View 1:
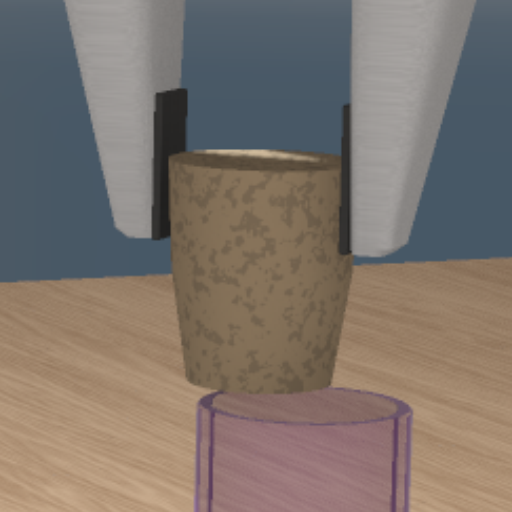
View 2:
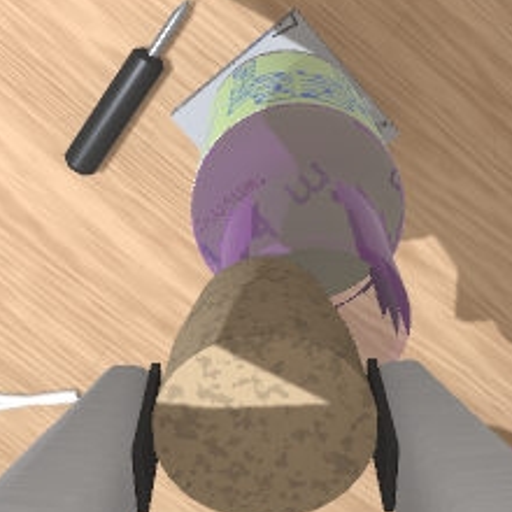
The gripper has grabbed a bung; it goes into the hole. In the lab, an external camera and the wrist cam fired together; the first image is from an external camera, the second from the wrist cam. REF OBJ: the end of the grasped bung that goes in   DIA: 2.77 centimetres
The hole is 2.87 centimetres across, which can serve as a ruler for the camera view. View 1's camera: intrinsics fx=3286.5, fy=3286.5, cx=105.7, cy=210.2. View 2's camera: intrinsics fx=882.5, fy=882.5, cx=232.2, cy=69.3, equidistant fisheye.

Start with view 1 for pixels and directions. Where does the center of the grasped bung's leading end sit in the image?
[258, 380]
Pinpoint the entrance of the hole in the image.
[304, 404]
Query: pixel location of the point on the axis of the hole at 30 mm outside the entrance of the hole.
[310, 208]
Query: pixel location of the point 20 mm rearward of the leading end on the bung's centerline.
[262, 251]
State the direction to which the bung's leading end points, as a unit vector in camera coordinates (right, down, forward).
[-0.02, 0.99, 0.13]
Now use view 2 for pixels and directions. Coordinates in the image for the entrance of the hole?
[314, 326]
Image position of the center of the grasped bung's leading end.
[263, 319]
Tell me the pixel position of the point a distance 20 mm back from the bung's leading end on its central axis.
[264, 380]
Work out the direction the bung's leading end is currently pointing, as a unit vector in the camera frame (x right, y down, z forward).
[0.02, -0.17, 0.98]
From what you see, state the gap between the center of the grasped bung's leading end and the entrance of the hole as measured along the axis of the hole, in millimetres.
2
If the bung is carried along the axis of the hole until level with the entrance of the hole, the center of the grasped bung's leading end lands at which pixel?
[263, 313]
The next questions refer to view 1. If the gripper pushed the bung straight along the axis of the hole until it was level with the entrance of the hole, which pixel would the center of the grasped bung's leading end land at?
[258, 396]
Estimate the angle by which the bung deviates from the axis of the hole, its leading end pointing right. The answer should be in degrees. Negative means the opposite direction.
0
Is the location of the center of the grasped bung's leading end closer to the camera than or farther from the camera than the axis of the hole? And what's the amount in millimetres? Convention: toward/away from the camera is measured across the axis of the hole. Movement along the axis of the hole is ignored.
6 mm farther
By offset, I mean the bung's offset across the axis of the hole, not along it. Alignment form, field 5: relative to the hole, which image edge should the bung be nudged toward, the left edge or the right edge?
Right edge
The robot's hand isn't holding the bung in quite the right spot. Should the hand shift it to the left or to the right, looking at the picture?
It should shift it to the right.
